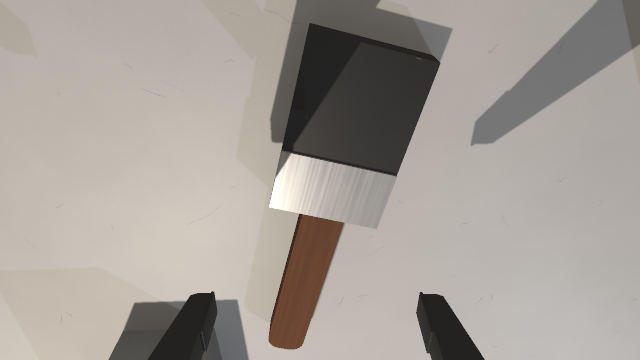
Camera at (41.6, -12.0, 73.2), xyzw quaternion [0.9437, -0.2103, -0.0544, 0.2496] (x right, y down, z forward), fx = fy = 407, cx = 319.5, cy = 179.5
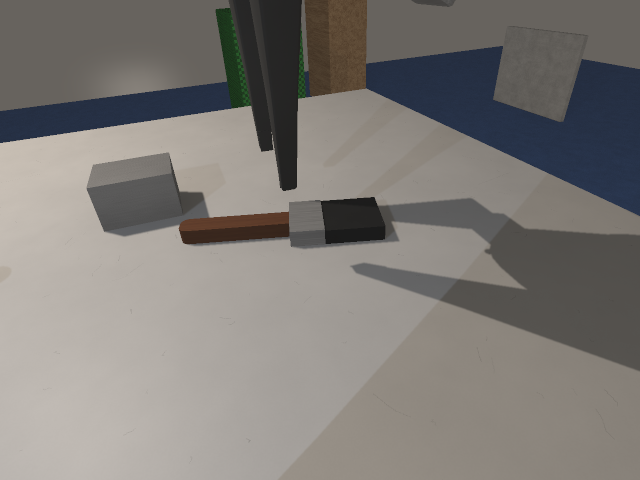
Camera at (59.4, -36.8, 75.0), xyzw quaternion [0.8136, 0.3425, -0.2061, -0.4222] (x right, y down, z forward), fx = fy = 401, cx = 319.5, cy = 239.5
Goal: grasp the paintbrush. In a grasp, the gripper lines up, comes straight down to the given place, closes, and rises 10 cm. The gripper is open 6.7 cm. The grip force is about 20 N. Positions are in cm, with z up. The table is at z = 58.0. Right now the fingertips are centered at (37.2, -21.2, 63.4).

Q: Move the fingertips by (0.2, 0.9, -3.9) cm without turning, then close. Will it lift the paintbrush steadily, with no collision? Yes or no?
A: No

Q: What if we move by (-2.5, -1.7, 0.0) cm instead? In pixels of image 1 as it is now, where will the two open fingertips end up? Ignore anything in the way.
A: (182, 354) and (366, 354)

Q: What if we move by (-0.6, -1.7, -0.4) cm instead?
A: (229, 328) and (413, 329)

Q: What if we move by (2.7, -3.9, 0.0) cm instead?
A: (338, 348) and (523, 349)
